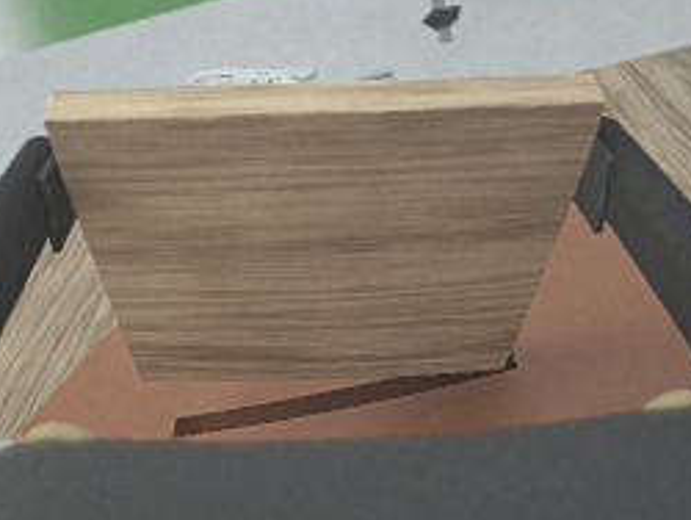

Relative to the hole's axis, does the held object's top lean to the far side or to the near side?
Near side

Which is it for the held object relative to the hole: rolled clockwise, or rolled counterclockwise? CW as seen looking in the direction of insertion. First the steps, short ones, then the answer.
Across its leading end, its midline runs from (143, 369) to (501, 356)
Matched to the hole, that would run from (143, 373) to (500, 352)
So it's rolled about 2° clockwise
=> Clockwise

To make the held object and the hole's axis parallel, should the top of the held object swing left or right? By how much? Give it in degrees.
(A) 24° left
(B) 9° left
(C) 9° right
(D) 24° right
B

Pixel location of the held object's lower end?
(323, 367)

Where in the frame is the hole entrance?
(340, 399)

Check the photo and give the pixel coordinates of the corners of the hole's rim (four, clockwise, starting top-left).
(176, 417), (511, 348), (518, 368), (171, 438)

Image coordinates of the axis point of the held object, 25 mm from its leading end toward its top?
(325, 298)

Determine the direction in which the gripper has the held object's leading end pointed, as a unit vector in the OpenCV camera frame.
[0.05, 0.73, 0.69]

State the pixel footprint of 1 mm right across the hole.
5.2

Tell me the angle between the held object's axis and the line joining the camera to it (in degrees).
27°

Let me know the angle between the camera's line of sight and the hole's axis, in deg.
50°

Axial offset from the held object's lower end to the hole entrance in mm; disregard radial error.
9.1 mm

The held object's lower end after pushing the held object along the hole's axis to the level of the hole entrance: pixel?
(334, 402)

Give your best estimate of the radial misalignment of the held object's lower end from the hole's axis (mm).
1.4 mm
